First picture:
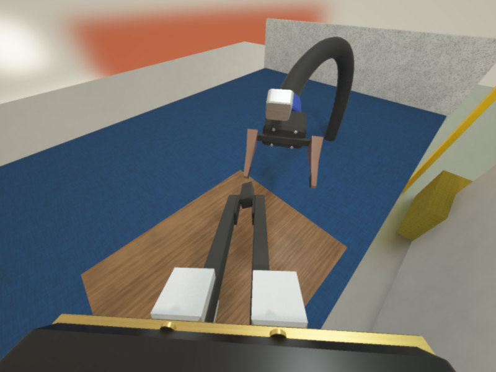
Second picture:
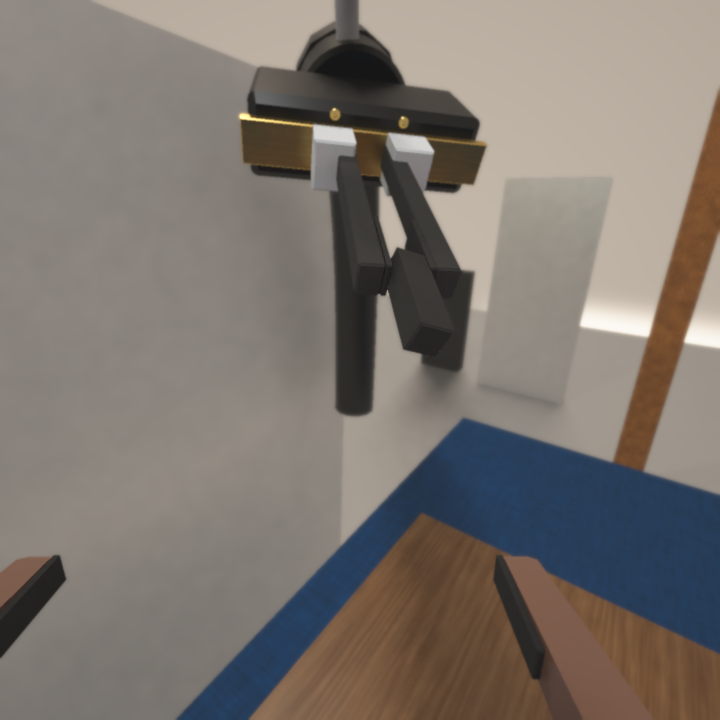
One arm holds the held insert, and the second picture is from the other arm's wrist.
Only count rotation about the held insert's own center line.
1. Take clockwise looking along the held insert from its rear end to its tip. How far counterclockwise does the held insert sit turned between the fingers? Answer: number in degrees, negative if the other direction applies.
14.9
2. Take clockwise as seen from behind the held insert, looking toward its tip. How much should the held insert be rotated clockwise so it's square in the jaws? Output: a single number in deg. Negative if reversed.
14.9
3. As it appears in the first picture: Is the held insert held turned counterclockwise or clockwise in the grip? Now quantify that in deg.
14.9° counterclockwise
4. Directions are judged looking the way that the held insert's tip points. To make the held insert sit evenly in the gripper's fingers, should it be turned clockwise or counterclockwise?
clockwise
